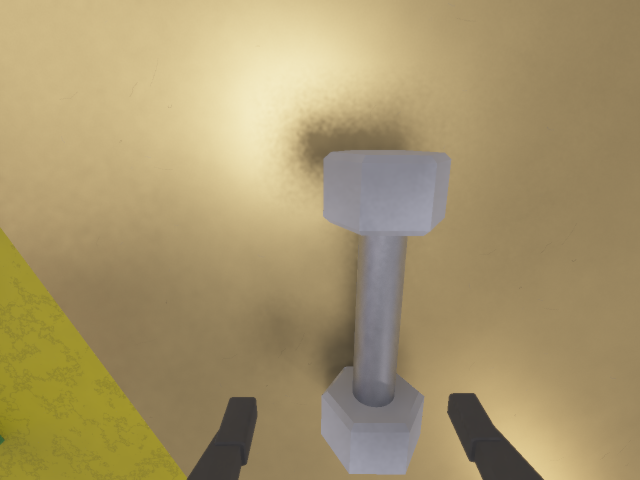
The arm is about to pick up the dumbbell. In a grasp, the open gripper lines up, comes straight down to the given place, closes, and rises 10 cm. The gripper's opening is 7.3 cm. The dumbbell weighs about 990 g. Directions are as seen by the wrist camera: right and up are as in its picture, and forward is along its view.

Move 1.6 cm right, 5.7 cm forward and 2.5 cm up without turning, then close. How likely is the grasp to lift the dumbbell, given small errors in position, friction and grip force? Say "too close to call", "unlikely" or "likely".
likely

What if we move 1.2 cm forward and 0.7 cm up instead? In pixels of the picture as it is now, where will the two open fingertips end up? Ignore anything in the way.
(262, 376) and (437, 372)

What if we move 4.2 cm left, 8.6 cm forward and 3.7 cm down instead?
(214, 400) and (330, 398)

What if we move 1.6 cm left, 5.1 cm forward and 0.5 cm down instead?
(243, 370) and (381, 367)

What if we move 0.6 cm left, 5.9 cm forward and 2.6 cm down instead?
(264, 402) and (396, 400)

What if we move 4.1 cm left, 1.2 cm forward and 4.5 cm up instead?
(163, 285) and (337, 282)

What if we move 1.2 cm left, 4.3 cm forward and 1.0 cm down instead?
(249, 385) and (393, 382)

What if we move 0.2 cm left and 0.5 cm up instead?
(250, 392) and (441, 389)

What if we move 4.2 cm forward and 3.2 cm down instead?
(272, 430) and (417, 427)
